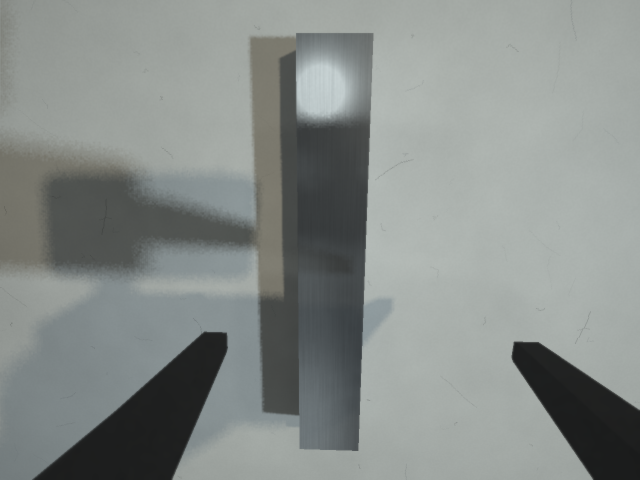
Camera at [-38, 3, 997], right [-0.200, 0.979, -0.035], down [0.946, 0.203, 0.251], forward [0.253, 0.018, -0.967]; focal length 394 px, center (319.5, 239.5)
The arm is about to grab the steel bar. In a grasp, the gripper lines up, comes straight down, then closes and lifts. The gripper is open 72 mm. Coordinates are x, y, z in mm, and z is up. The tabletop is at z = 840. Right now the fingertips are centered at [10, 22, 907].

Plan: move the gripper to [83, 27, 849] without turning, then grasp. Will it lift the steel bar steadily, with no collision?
No

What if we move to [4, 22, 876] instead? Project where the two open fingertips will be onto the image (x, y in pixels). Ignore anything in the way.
[254, 278] and [476, 284]

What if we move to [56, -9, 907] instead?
[95, 461] and [349, 472]

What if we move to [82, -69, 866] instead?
[3, 405] and [181, 411]

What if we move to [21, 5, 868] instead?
[202, 304] and [405, 310]

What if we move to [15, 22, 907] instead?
[224, 358] and [505, 367]

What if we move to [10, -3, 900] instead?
[144, 309] and [410, 317]
